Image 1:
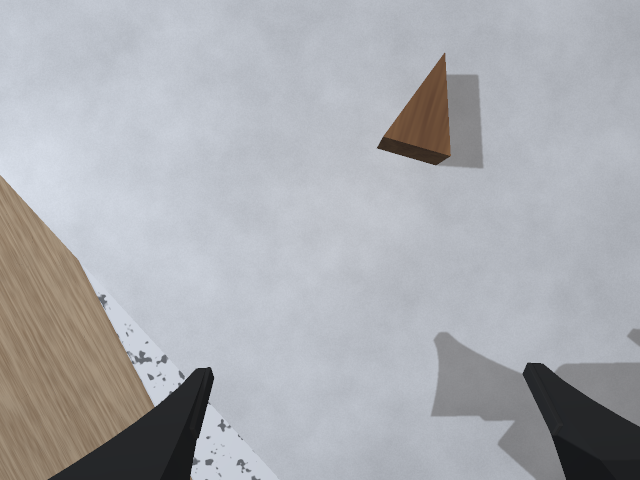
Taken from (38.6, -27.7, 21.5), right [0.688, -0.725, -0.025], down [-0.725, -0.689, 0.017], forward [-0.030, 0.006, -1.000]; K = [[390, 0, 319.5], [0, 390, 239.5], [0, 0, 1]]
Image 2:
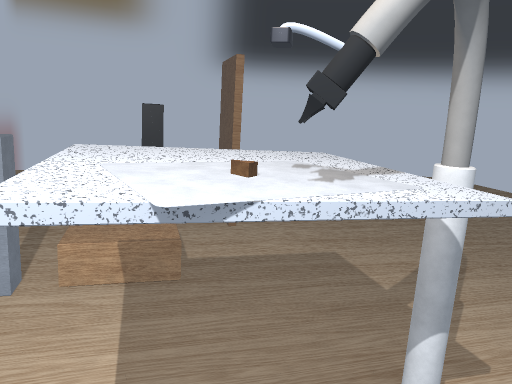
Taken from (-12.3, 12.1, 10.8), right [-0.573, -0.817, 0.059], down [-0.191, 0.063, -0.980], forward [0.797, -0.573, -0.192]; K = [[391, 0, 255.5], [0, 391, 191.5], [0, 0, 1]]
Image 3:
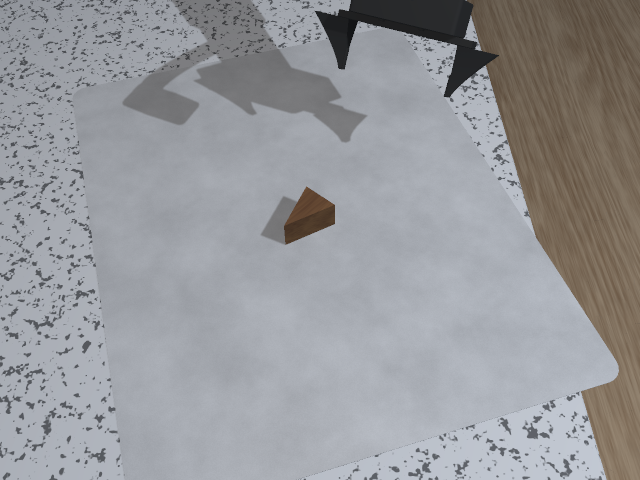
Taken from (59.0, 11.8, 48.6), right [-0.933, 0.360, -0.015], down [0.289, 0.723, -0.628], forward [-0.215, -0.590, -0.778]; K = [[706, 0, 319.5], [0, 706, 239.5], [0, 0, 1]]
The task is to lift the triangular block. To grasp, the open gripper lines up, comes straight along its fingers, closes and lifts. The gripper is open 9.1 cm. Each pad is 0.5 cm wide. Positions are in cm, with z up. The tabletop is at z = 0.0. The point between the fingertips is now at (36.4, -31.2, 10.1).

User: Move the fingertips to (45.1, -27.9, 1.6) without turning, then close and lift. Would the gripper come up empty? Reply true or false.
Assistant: false

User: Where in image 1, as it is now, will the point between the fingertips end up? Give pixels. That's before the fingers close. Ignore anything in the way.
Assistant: (423, 143)

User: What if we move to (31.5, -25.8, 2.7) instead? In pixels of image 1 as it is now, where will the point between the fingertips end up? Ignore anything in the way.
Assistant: (202, 311)
